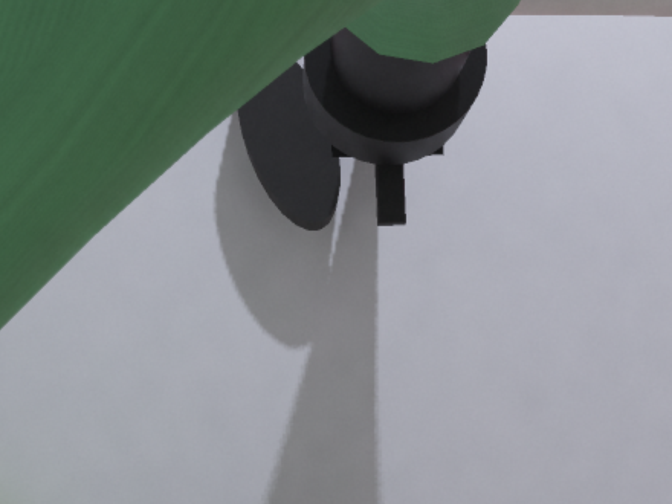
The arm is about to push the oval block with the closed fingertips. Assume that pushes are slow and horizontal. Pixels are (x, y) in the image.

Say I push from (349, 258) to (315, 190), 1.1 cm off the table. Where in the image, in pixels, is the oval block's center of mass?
(287, 135)

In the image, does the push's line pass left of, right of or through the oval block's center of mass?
Through it

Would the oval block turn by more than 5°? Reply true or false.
false
